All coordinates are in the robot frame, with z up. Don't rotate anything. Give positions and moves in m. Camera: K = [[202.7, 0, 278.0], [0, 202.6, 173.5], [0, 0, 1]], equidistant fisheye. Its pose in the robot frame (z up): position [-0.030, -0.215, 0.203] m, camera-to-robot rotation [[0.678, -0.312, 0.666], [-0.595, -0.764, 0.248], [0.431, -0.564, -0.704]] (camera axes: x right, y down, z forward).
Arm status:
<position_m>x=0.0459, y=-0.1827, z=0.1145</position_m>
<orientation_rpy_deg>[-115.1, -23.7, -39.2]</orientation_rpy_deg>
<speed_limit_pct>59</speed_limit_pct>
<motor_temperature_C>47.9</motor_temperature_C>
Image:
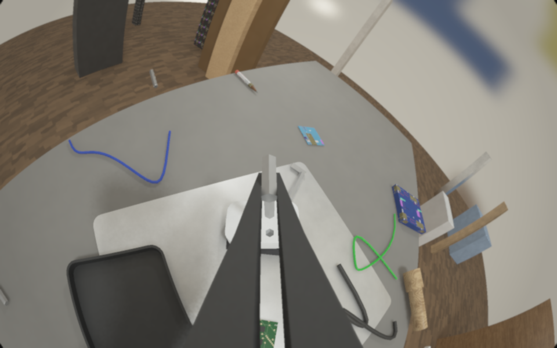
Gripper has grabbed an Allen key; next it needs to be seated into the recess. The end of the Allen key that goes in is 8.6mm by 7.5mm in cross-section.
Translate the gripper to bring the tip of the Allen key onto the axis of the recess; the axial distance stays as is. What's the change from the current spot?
x=0.0000, y=0.0000, z=0.0000
